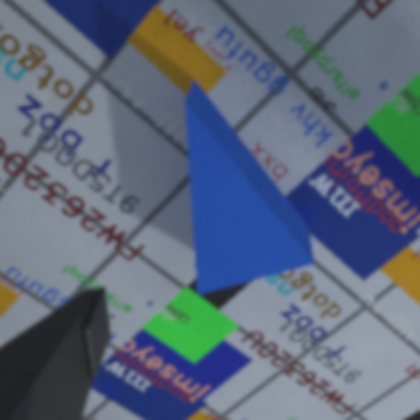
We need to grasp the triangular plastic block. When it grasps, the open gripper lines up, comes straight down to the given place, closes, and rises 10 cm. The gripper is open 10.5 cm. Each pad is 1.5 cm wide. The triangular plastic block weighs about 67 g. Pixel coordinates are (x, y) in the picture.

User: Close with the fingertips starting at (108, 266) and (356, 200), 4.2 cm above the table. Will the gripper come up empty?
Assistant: Yes
